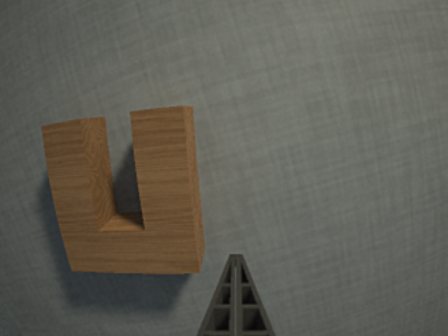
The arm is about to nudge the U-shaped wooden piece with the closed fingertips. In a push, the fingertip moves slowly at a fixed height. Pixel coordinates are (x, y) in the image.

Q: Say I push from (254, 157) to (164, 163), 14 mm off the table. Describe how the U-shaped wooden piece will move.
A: It slides, and turns counterclockwise by about 5° (seen from above).
